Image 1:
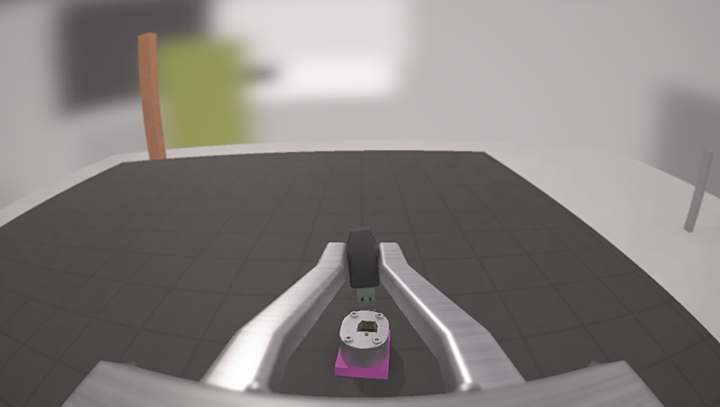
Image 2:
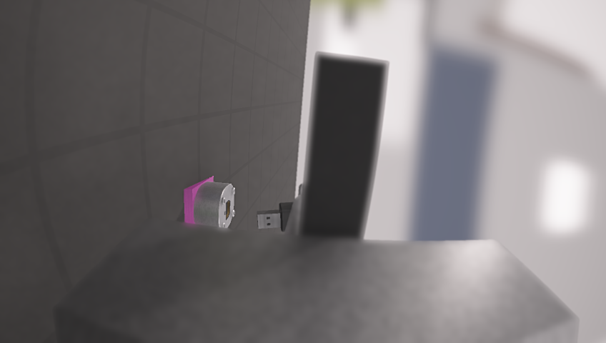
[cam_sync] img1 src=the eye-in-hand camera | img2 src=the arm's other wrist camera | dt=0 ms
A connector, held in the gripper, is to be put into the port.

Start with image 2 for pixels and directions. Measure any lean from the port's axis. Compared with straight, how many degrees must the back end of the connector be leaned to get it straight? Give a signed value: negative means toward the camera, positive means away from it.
-7°
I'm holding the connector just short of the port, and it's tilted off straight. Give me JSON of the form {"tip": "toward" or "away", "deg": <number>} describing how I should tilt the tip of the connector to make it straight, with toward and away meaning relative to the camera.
{"tip": "away", "deg": 7}
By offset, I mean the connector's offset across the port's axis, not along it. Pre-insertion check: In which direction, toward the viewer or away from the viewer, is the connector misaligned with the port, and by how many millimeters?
Toward the viewer, 8 mm
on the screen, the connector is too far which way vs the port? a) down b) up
a
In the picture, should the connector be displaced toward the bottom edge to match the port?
No
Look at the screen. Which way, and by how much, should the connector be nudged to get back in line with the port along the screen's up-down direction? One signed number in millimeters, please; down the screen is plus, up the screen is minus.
-3 mm
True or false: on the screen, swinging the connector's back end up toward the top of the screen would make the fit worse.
True
